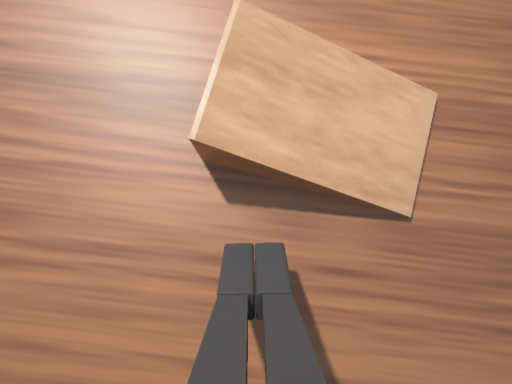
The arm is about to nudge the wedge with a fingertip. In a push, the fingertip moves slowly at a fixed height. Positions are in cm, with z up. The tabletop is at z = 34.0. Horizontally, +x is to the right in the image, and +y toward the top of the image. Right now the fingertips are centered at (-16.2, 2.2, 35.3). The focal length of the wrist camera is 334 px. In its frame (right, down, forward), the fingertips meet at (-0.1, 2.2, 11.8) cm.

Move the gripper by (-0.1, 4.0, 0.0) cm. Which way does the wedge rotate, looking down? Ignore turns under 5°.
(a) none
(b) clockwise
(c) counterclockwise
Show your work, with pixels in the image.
The push goes from (254, 254) to (251, 144).
In the image, it goes mostly up.
The center of mass is at (295, 111). Projected to the push's height, it's at (296, 107).
The push's line passes left of the center of mass.
Pushing up, left of the center of mass, turns it clockwise.
Answer: b
